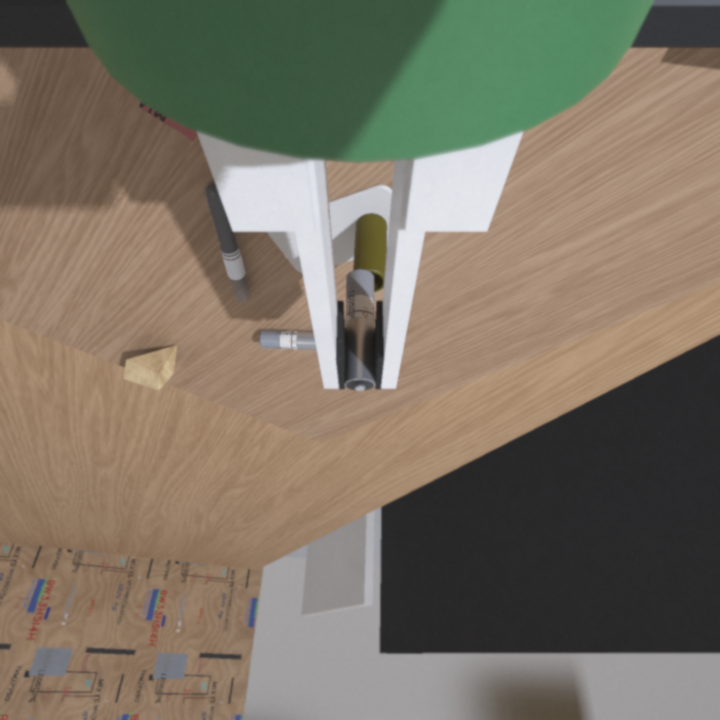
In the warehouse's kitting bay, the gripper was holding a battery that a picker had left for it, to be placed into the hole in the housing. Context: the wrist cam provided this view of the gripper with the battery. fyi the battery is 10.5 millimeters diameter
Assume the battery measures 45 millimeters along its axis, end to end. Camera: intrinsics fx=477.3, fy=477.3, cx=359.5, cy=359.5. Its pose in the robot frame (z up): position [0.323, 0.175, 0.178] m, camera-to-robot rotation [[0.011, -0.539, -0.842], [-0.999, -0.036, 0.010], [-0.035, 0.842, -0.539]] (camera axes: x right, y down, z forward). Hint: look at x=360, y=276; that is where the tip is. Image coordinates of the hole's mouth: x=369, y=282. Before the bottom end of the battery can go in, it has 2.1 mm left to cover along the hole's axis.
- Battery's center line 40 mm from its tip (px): x=360, y=374
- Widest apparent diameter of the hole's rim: 28 px
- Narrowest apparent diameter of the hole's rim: 19 px
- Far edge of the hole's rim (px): x=369, y=291
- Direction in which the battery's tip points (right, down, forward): [0.00, -0.91, 0.42]
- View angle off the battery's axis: 55 deg
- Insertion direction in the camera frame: [0.04, -0.84, 0.54]
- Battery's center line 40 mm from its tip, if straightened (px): x=355, y=367
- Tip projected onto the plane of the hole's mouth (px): x=360, y=272
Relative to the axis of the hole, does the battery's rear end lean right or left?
Right
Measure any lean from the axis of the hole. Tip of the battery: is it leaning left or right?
Left.
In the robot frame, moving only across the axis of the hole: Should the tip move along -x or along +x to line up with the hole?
-x
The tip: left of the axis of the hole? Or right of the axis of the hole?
Left
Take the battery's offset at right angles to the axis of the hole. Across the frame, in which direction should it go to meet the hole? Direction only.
right
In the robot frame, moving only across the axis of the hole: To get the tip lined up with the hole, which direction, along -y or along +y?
-y
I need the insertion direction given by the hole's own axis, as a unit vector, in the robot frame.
[0.00, 0.00, -1.00]
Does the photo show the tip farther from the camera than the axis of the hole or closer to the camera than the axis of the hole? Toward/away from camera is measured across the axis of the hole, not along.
Closer
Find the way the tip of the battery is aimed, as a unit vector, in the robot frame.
[0.13, 0.04, -0.99]
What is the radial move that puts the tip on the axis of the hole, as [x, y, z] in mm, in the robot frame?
[-5.1, -3.7, 0.0]
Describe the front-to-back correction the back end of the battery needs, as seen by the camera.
Leaning toward the camera
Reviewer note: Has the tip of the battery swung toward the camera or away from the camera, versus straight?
The tip has swung 8° toward the camera.
